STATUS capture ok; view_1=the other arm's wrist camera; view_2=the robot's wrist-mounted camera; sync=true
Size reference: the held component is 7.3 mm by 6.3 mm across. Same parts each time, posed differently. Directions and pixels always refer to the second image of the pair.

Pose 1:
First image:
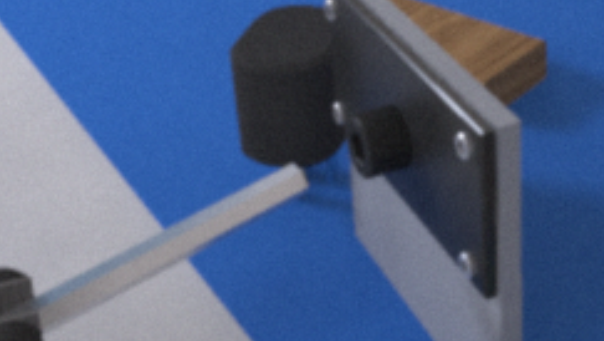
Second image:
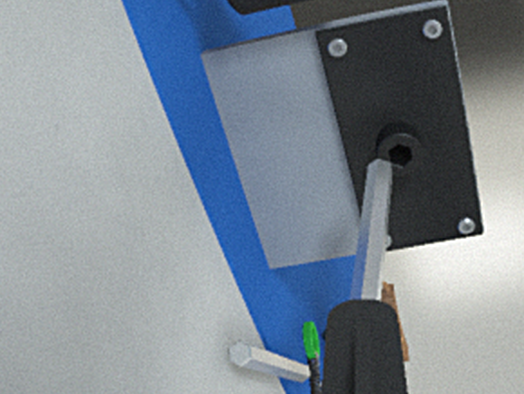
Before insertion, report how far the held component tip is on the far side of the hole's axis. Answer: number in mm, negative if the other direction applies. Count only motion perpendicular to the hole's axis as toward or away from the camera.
-2
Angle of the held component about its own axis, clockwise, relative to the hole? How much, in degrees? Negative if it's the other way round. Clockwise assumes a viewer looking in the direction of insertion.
2
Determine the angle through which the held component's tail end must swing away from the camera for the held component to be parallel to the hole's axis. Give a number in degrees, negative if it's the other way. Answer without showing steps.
-11
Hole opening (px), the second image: [400, 155]
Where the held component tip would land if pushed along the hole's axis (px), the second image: [380, 150]

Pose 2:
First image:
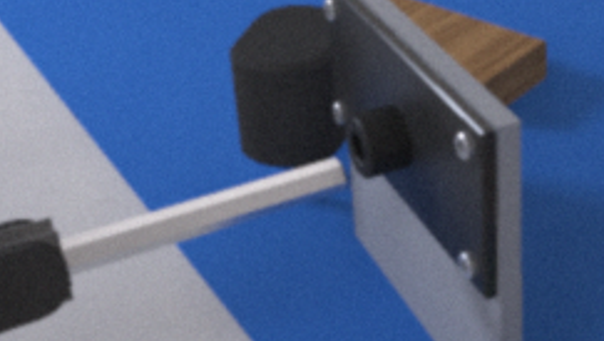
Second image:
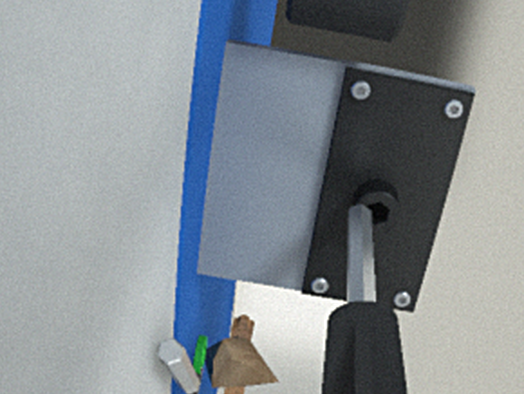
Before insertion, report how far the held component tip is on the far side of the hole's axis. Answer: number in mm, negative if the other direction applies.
-2
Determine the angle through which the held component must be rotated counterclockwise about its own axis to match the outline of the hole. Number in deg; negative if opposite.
-2
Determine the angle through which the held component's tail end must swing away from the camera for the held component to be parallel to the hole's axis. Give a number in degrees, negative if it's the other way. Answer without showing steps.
-1
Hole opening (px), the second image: [377, 213]
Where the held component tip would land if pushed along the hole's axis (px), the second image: [358, 208]

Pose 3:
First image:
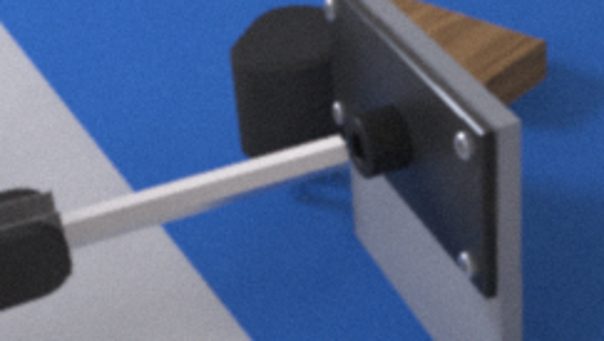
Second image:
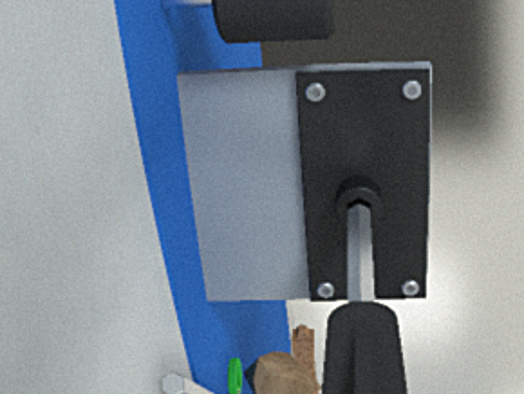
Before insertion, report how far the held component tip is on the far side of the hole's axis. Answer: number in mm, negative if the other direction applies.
0
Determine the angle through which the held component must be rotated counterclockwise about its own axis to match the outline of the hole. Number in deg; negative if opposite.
0
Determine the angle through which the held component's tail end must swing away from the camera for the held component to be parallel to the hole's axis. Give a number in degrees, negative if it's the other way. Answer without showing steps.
0
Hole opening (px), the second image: [359, 209]
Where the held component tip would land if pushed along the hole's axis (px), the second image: [359, 209]

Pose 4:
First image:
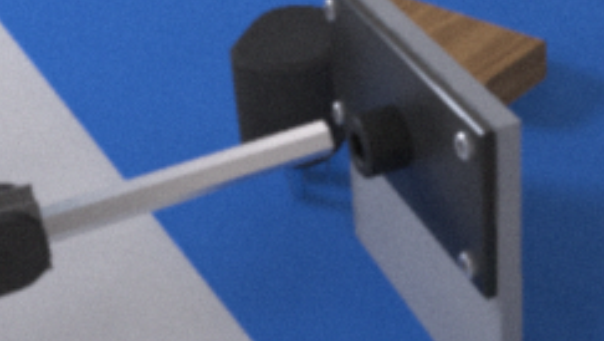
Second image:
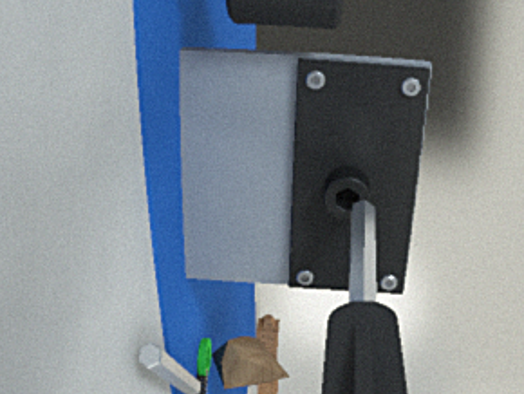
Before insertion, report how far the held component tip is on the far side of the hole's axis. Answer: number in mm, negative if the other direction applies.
0
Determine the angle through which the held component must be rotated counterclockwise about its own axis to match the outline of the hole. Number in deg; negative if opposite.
3
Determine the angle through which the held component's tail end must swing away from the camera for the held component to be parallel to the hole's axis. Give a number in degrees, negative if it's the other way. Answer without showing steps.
-1
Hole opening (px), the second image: [347, 200]
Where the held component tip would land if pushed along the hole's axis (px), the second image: [362, 200]

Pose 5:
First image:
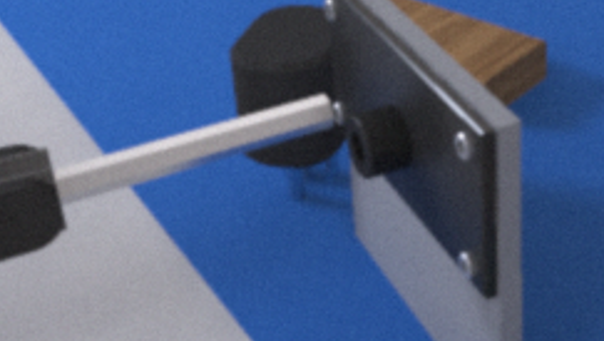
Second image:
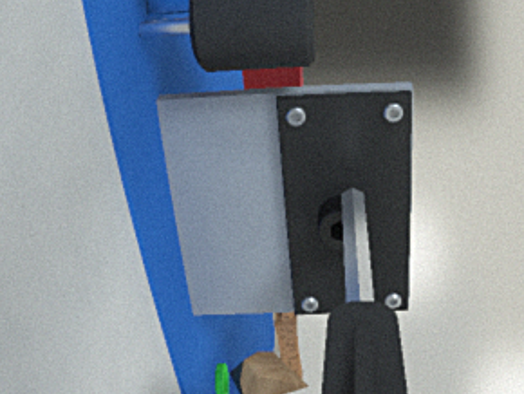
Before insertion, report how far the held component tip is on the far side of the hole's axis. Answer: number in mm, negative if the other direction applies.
-12
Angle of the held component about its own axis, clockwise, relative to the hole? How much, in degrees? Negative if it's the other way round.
0
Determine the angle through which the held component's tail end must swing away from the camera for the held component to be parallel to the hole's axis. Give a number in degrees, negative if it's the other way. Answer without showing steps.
-1
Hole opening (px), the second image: [341, 231]
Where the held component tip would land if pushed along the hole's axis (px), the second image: [352, 195]

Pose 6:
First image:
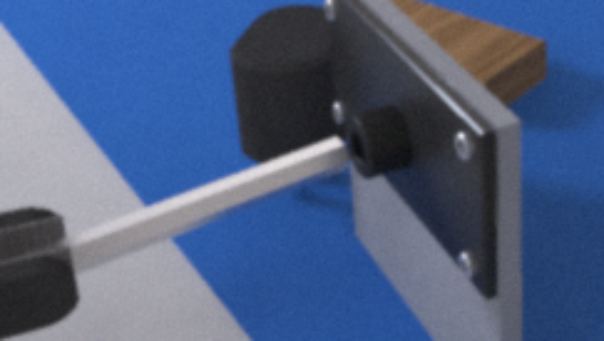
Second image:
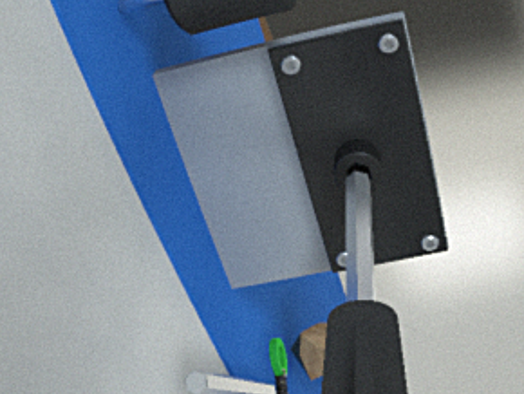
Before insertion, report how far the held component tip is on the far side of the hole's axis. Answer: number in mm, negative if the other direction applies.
0
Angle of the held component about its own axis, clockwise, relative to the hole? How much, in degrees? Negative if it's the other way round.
0
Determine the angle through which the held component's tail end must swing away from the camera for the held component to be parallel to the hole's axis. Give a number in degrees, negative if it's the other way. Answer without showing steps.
-6
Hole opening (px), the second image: [358, 175]
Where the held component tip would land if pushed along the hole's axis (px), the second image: [357, 175]
